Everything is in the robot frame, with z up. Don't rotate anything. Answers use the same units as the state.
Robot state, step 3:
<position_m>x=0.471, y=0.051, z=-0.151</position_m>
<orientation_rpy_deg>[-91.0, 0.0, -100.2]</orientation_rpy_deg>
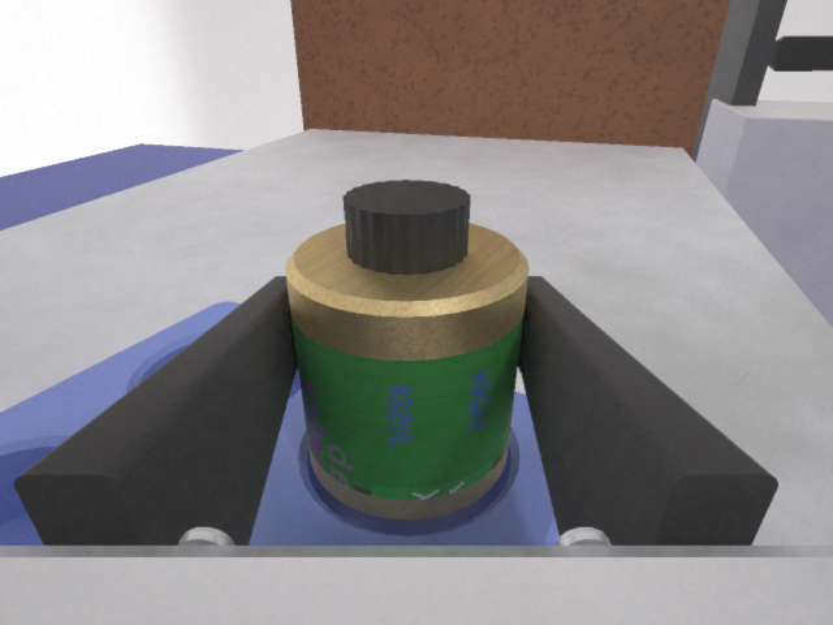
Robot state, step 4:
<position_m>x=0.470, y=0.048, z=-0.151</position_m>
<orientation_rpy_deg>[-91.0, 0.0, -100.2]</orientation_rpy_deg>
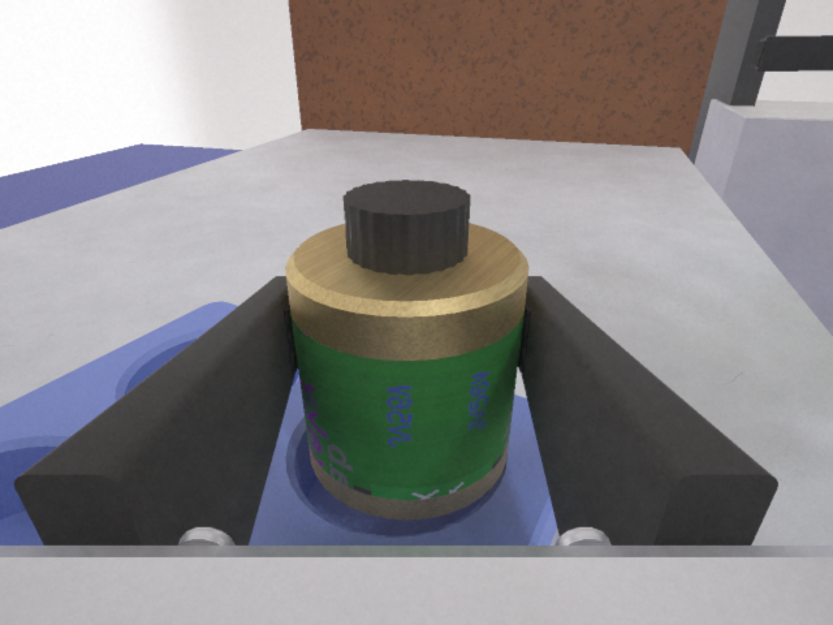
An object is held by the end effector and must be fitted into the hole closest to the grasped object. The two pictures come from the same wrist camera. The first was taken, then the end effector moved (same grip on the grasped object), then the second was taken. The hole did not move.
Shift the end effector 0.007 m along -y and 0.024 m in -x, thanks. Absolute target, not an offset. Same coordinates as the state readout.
x=0.446, y=0.041, z=-0.151
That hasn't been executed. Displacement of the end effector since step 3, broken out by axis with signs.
x=-0.001, y=-0.003, z=0.000
